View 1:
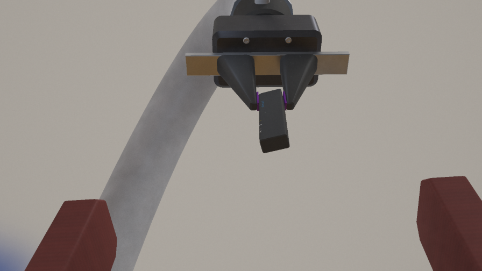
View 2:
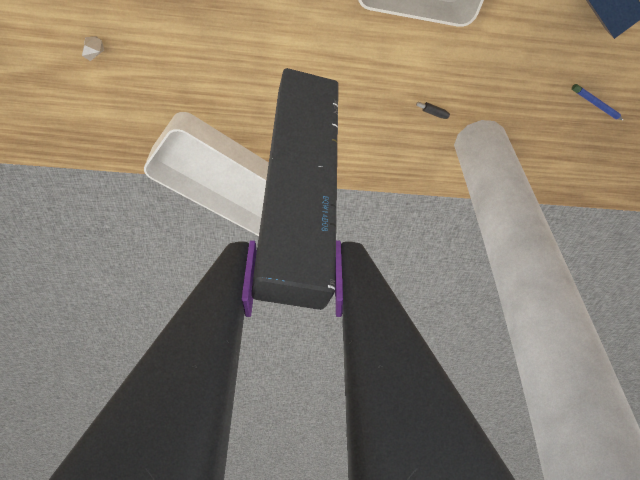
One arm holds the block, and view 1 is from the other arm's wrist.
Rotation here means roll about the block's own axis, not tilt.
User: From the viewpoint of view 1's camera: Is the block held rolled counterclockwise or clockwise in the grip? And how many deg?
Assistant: counterclockwise, 15.1 deg

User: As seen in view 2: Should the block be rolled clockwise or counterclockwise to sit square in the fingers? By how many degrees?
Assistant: counterclockwise, 15.1 deg
